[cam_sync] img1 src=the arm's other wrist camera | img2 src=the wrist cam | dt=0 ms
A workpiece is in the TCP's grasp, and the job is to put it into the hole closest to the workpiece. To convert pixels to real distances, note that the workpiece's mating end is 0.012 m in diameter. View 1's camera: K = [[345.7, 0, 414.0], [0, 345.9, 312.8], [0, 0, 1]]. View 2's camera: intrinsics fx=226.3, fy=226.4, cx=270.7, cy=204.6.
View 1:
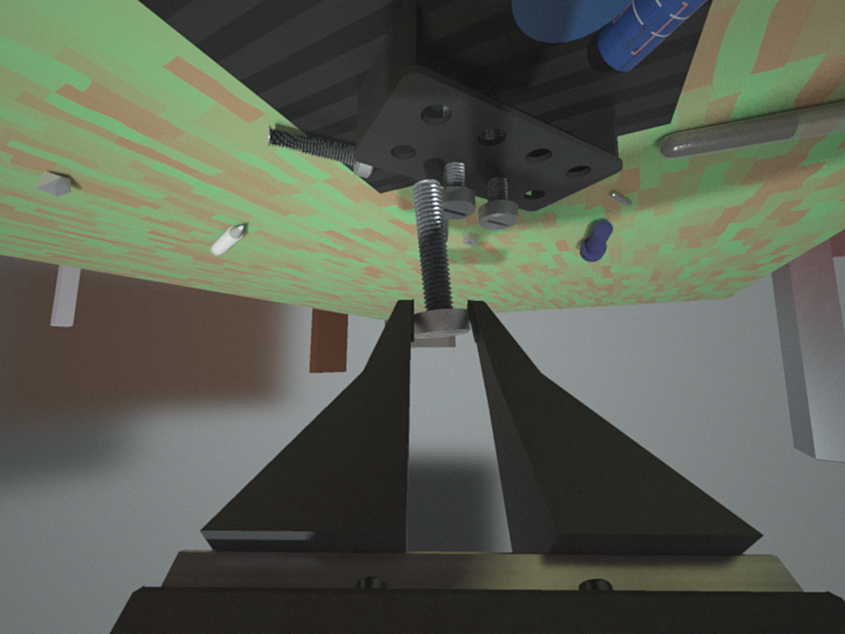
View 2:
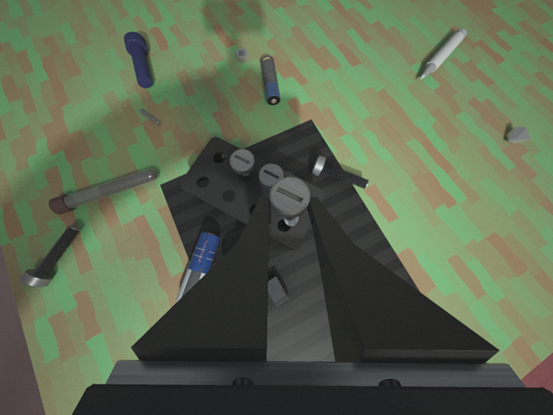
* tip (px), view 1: (426, 185)
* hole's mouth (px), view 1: (436, 115)
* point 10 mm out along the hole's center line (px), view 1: (435, 136)
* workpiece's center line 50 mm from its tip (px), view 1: (438, 303)
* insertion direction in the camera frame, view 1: [0.01, -0.99, 0.13]
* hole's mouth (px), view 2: (284, 225)
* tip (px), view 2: (291, 219)
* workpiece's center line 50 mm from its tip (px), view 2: (290, 201)
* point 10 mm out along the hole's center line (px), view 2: (284, 223)
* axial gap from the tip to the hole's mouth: 0.0327 m
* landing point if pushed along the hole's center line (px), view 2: (288, 226)
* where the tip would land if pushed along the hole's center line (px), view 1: (426, 114)

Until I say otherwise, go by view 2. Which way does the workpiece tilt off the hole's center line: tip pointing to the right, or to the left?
right

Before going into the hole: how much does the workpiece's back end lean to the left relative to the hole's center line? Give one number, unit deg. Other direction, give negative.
6

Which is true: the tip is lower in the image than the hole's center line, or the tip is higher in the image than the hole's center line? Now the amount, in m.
lower, 0.0007 m
